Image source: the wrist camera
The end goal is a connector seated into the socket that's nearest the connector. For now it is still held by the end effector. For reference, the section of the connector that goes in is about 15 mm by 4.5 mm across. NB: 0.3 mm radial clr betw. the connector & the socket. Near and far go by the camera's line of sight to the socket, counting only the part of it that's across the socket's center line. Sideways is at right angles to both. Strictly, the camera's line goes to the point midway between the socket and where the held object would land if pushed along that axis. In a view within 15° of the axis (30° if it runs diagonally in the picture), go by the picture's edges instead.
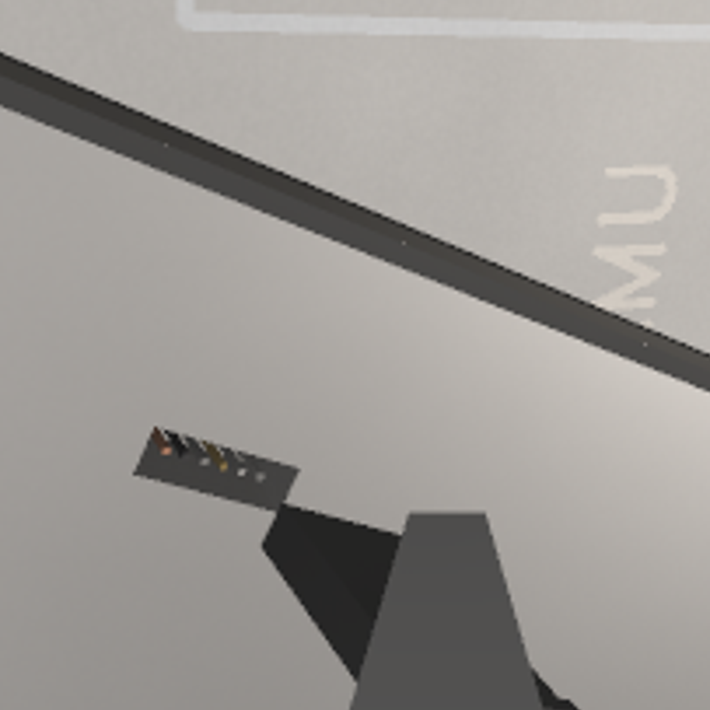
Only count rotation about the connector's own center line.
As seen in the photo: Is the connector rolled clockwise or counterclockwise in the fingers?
clockwise
